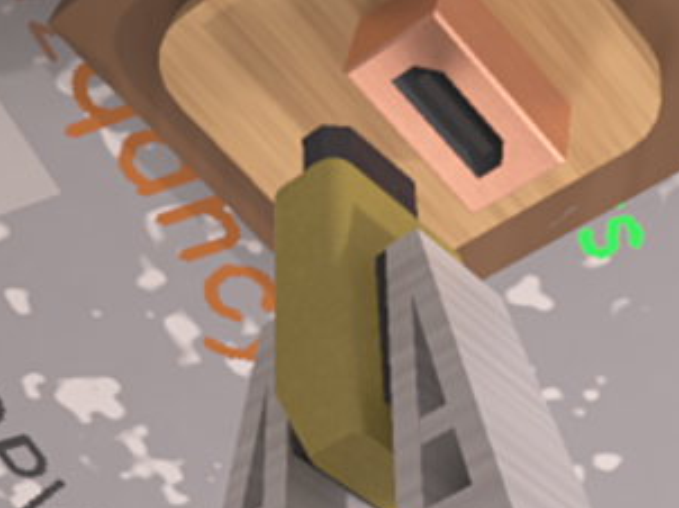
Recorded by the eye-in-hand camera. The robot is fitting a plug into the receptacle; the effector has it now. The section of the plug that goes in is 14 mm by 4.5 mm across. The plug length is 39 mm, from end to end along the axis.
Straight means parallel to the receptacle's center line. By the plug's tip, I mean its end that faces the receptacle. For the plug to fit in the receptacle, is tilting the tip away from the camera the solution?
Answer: Yes
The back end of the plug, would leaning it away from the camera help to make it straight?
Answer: No
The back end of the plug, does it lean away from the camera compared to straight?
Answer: Yes
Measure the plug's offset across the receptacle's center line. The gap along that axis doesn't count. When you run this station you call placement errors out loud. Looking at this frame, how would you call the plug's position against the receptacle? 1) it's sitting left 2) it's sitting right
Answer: 1
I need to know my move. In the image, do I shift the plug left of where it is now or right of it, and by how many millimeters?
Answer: Right of it, 8 mm
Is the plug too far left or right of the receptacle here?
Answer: left
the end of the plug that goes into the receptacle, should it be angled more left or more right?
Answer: right
